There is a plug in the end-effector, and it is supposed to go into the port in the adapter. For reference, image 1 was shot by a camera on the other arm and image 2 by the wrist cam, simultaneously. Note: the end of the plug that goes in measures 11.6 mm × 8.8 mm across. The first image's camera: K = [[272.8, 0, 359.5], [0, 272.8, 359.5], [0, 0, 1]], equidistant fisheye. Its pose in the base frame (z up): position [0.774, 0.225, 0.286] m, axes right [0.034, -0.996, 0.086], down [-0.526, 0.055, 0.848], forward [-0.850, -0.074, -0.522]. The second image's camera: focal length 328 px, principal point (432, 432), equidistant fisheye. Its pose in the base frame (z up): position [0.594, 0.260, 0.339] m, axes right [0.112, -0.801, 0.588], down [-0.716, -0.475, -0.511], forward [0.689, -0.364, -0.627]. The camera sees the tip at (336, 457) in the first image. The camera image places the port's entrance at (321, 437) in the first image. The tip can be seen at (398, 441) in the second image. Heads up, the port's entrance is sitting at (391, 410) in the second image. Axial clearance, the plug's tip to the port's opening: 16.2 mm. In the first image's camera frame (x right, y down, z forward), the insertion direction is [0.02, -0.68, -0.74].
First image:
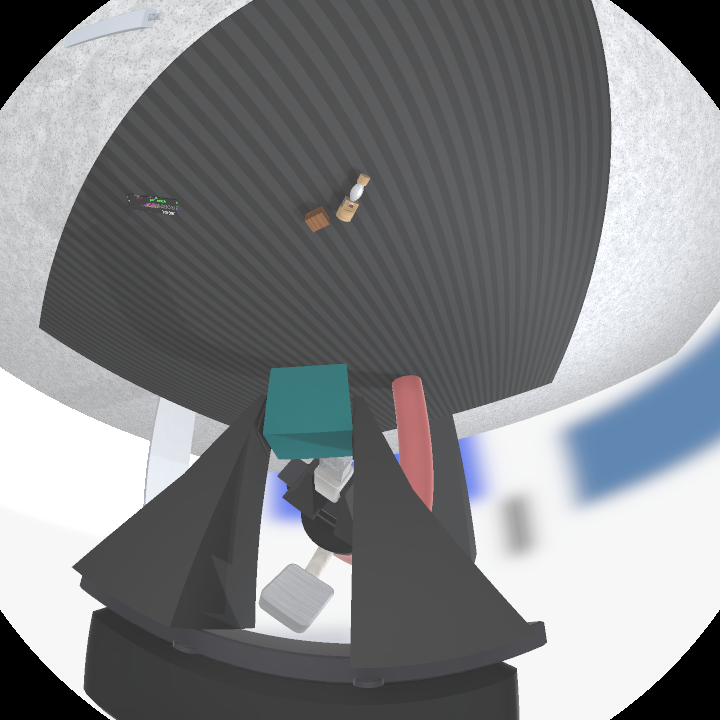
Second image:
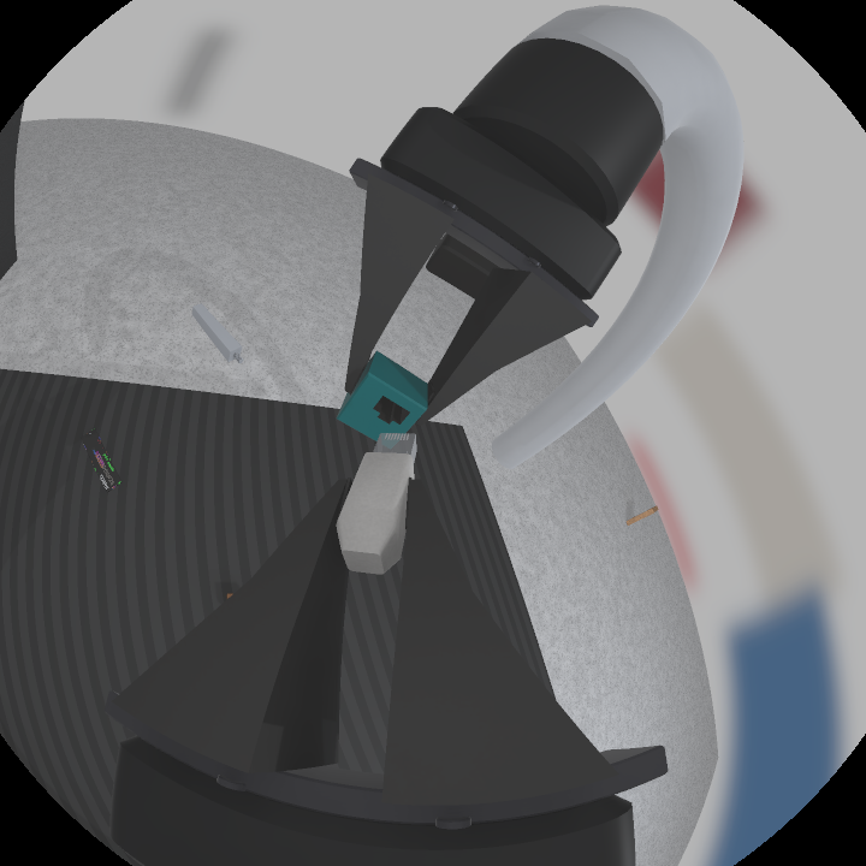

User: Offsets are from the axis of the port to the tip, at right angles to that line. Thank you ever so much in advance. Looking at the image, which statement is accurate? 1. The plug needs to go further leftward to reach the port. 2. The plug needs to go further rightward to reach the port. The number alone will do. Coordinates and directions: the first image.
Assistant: 1
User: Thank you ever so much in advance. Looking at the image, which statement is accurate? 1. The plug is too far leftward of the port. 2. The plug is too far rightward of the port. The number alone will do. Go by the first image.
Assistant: 2
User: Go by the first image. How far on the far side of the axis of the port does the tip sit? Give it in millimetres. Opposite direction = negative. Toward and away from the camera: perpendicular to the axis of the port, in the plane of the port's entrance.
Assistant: -2
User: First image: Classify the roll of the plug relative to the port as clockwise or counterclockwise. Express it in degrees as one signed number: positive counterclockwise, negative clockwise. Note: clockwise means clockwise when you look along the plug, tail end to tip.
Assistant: 39
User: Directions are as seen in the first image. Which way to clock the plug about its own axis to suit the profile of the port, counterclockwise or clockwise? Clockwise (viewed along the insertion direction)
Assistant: clockwise
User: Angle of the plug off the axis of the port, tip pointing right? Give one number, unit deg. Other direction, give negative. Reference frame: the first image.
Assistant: 7
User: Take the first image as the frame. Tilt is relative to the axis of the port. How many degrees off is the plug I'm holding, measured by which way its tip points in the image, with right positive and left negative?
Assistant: 7°
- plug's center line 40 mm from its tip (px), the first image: (331, 485)
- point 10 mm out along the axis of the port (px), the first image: (324, 448)
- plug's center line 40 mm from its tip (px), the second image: (370, 536)
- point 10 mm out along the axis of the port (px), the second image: (388, 426)
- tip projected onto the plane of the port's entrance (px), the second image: (402, 413)
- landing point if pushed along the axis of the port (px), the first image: (333, 440)
